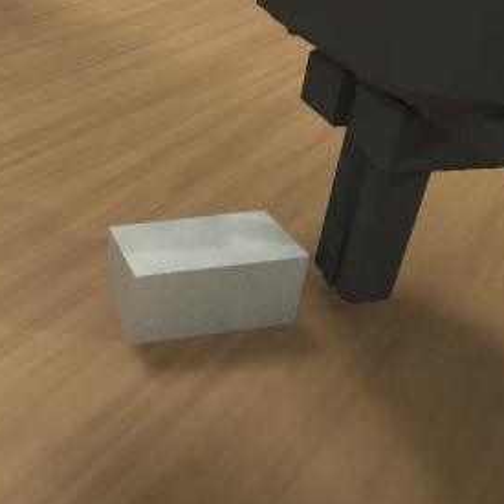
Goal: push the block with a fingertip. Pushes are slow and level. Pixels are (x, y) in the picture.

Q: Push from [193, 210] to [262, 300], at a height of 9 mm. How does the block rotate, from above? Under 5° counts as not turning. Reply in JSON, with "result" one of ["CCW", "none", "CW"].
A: {"result": "CW"}
